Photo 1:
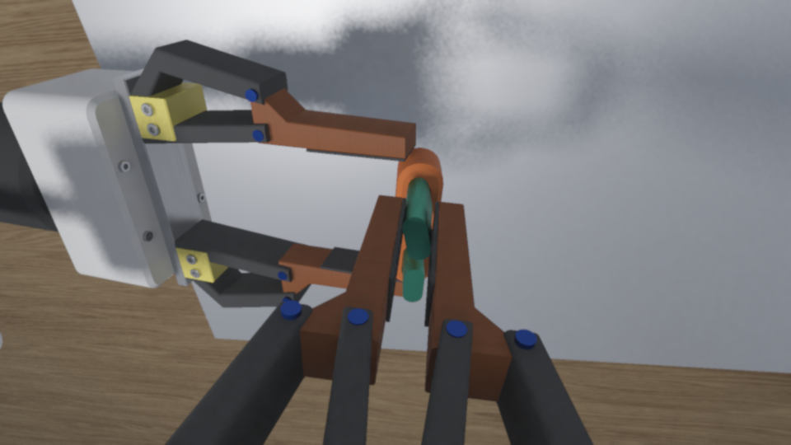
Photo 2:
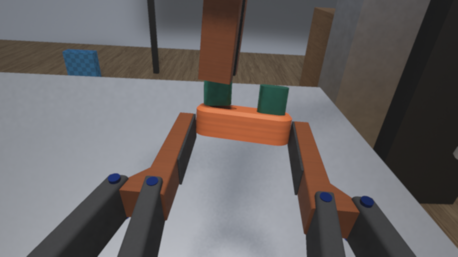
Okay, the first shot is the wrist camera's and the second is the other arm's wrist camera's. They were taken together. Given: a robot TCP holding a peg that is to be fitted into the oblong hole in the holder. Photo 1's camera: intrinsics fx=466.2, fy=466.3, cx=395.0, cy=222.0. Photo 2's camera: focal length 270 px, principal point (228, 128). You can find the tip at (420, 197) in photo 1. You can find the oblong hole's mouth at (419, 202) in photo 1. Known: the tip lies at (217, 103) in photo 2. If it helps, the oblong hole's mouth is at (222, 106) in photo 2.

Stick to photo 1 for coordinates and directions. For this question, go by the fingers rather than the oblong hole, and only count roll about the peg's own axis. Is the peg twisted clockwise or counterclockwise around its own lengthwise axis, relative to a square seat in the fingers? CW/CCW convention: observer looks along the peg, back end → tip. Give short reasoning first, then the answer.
Across its tip, its midline runs from (409, 198) to (430, 195)
Square in the fingers, that would run from (409, 196) to (430, 198)
So it's rolled about 15° counterclockwise
Final answer: Counterclockwise
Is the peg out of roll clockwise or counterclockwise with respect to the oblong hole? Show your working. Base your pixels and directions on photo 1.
Across its tip, its midline runs from (409, 198) to (430, 195)
Matched to the oblong hole, that would run from (409, 196) to (430, 198)
So it's rolled about 14° counterclockwise
Final answer: Counterclockwise
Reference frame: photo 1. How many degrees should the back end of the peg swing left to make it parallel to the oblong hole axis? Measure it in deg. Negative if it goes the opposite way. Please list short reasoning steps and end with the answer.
Tip at (420, 197)
20 mm back along its center line: (417, 225)
If it were straight, that would be at (422, 227)
The difference has a component of 4.6 px left
At about 3.09 px/mm, that's 4.6 / 3.09 = 1.5 mm
Its back end leans asin(1.5 / 20) = 4° that way, so its tip points right
Final answer: -4
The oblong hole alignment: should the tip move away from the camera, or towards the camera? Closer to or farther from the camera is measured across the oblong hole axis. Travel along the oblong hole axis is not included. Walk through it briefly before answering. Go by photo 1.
Photo 1: tip at (420, 197), oblong hole at (419, 202)
Photo 2: tip at (217, 103), oblong hole at (222, 106)
Let g be the gap along the axis, d the offset away from photo 1's camera, and s the offset to the right in photo 1
s ≈ 0.6 mm
In photo 1 it looks -1.9 mm out along the axis: 0.5 g + 0.87 d = -1.9
In photo 2 it looks 1.6 mm out along the axis: 0.97 g + 0.25 s = 1.6
Solving: g = 1.5 mm, d = -3.0 mm
Final answer: Away
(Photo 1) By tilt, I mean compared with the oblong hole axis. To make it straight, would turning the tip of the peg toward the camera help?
Yes
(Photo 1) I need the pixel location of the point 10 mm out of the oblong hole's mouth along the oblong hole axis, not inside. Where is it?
(420, 216)
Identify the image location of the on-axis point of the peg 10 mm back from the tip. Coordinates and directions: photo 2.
(218, 86)
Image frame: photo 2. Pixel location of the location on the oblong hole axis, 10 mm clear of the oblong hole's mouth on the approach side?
(224, 89)
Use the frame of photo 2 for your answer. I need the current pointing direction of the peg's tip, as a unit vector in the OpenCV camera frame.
[-0.04, 0.92, 0.40]
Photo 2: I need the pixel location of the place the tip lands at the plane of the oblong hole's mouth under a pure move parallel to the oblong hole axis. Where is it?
(217, 106)
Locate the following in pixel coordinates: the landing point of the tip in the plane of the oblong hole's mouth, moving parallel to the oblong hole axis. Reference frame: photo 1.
(420, 195)
